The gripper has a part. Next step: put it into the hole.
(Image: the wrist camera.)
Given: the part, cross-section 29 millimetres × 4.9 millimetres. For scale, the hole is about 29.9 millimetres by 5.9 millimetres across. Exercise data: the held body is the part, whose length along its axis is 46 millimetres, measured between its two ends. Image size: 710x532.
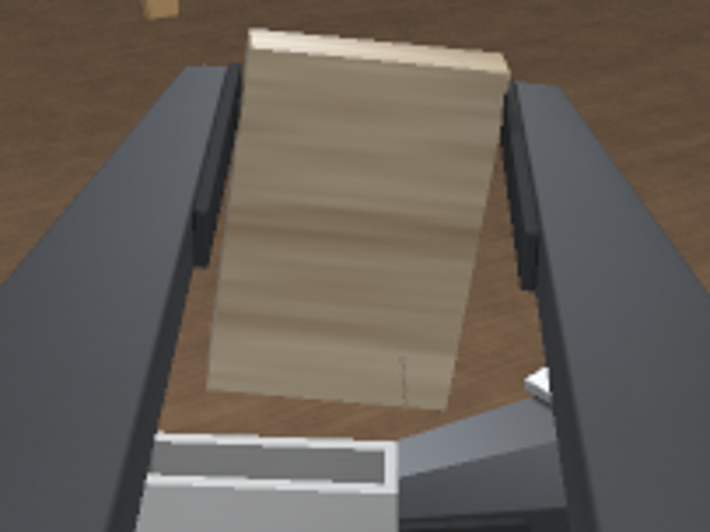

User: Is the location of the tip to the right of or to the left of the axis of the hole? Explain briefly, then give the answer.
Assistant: Tip at [325, 387], hole at [264, 462]
Gap along the axis ≈ 11.3 mm
Pushed straight in, it lands at [327, 462]
Its miss has a component of 63.4 px to the right
Scale that way ≈ 8.02 px/mm
Offset = 63.4 / 8.02 = 7.9 mm
Answer: Right
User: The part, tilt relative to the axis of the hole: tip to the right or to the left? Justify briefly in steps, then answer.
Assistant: Tip at [325, 387]
30 mm back along its center line: [358, 175]
If it were straight, that would be at [317, 170]
The difference has a component of 40.9 px to the right
At about 8.68 px/mm, that's 40.9 / 8.68 = 4.7 mm
Its tail end leans asin(4.7 / 30) = 9° that way, so its tip points to the left
Answer: Left
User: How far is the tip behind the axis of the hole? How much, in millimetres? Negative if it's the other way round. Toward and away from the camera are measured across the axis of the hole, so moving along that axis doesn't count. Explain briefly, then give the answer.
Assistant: Tip at [325, 387], hole at [264, 462]
Gap along the axis ≈ 11.3 mm
Pushed straight in, it lands at [327, 462]
Its miss has a component of 2.8 px toward the viewer
Scale that way ≈ 5.78 px/mm
Offset = 2.8 / 5.78 = 0.5 mm
Answer: -0.5
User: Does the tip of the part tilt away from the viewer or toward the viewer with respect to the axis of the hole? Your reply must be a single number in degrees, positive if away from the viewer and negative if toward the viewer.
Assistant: 2
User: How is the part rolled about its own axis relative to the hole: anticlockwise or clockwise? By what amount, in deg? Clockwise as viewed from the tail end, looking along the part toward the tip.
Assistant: Anticlockwise, 6°
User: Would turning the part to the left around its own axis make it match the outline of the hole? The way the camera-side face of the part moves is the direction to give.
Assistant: Yes
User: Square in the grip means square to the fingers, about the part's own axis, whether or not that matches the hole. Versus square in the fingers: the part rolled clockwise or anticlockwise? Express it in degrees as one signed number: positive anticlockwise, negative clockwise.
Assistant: 6
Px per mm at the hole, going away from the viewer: 5.8
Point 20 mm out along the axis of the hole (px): [257, 326]
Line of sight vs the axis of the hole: 49°
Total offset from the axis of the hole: 7.9 mm
